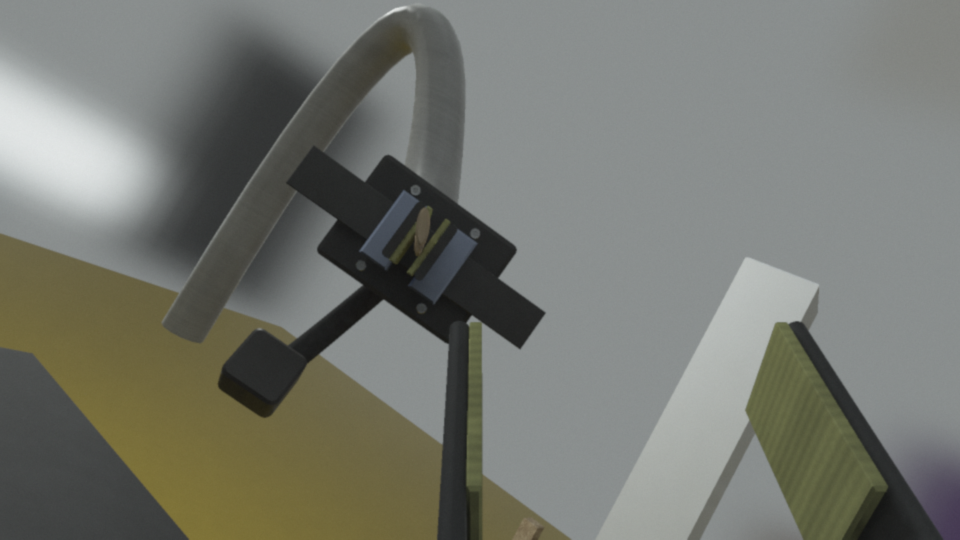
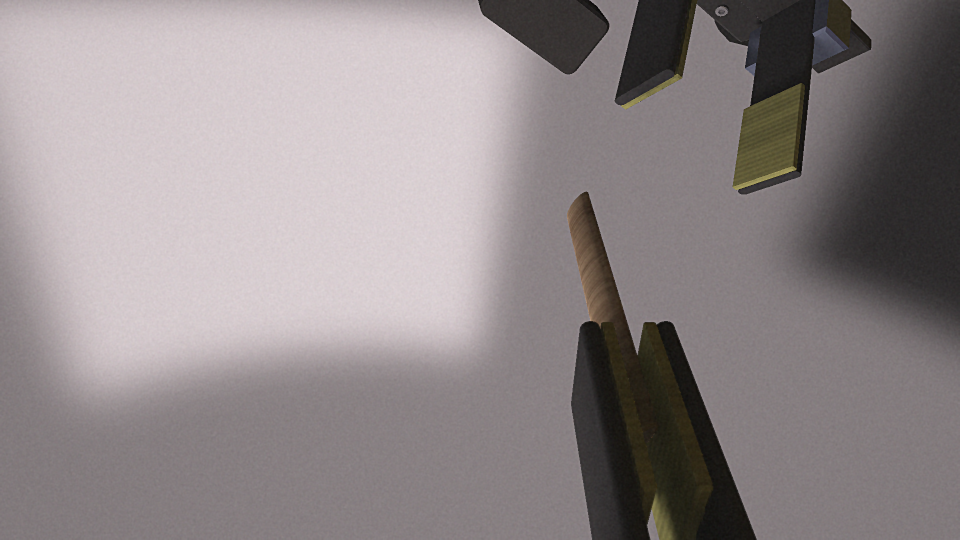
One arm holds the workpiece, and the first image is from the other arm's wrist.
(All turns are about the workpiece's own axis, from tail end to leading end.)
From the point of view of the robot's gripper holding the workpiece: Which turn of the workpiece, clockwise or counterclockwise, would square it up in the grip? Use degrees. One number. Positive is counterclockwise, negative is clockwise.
29
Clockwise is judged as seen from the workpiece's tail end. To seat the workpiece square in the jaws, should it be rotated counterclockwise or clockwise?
Counterclockwise
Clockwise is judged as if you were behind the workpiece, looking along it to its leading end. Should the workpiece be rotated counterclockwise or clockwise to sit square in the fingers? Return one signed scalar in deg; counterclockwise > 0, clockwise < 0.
29
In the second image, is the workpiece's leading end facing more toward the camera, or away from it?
Away
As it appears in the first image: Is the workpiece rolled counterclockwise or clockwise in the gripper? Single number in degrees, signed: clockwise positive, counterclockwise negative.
-29
